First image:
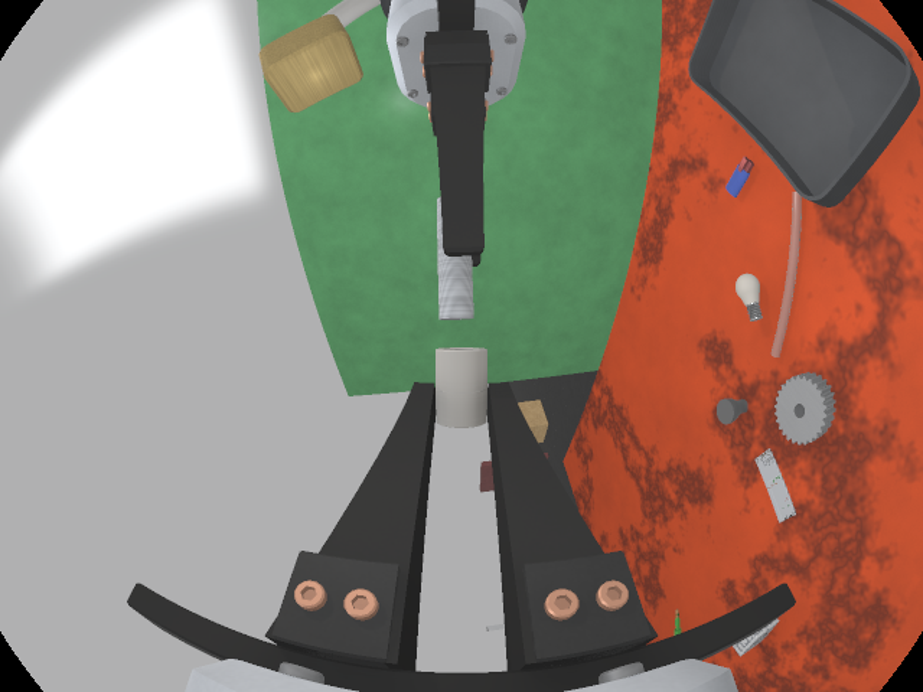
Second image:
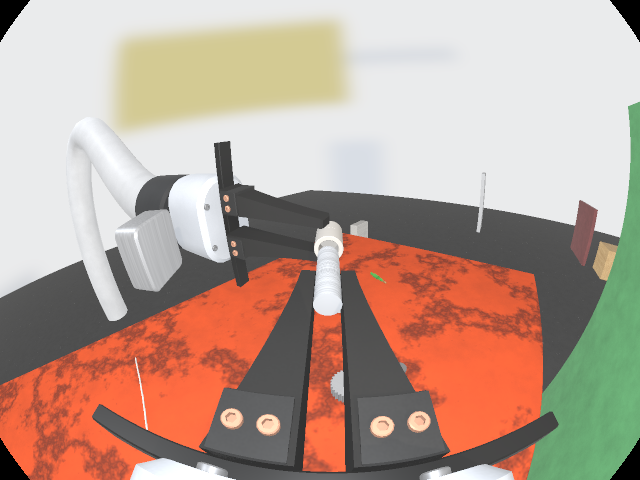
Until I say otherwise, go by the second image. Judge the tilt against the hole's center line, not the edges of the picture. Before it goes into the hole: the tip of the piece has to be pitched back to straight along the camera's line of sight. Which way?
Toward the lens
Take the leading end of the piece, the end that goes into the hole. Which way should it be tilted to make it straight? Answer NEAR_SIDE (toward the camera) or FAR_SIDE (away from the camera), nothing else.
NEAR_SIDE
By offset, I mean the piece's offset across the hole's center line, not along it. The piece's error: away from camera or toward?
Toward the camera.
